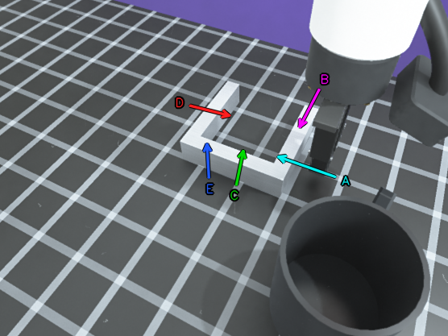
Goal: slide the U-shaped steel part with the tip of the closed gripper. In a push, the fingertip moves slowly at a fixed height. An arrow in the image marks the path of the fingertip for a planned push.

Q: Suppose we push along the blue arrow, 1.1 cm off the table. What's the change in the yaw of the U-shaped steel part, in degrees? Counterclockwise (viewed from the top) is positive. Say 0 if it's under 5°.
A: -20
